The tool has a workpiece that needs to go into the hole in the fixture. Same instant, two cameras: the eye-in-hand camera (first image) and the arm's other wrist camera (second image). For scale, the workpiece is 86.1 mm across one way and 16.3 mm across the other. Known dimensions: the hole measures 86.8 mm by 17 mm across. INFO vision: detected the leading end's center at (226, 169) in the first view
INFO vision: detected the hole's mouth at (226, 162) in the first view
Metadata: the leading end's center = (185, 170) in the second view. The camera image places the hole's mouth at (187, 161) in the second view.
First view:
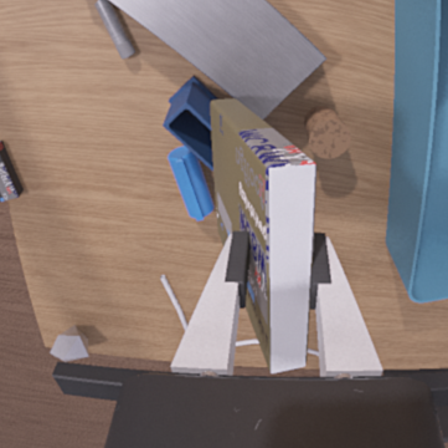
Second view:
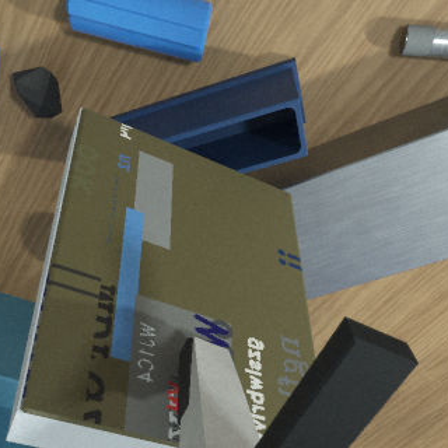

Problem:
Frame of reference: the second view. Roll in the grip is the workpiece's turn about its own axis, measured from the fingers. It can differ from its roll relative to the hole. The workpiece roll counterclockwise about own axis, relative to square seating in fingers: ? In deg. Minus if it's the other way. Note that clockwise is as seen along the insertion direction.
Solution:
1

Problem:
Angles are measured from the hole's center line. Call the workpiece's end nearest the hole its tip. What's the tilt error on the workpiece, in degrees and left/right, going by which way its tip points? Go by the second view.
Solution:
7° left

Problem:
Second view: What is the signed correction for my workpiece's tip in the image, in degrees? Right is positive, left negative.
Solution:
7°

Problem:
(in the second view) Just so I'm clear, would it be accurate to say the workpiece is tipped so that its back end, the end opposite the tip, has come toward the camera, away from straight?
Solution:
No

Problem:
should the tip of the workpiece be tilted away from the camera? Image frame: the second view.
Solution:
yes

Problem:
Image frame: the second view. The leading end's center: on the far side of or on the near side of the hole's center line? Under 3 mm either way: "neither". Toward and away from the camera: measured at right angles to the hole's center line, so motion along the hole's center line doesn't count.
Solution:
neither

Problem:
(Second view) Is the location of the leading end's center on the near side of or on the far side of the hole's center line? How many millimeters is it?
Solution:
0.2 mm to the far side

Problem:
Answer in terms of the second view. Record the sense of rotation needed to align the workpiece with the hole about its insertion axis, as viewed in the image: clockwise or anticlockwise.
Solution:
anticlockwise

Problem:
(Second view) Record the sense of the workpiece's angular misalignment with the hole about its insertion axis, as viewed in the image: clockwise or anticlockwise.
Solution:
clockwise

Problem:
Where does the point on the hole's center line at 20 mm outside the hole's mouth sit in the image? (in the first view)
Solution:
(226, 178)

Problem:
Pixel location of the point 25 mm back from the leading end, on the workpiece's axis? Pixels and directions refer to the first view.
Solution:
(234, 182)

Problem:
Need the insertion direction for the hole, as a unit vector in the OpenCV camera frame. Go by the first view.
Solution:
[-0.10, -0.63, 0.77]

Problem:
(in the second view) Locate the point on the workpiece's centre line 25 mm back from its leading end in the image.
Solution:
(184, 212)

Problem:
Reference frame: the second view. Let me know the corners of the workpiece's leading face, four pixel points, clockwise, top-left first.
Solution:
(81, 107), (291, 194), (272, 223), (70, 143)

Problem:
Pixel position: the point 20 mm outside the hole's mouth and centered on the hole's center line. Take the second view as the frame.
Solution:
(182, 181)

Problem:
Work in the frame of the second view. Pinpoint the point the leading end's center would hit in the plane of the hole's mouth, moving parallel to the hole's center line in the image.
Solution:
(187, 162)

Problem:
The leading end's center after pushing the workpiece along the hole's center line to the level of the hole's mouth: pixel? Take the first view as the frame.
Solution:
(226, 162)

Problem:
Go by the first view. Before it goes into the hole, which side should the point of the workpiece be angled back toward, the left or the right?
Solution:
It should be angled back toward the right.

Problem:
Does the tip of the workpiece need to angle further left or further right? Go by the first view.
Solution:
Further right
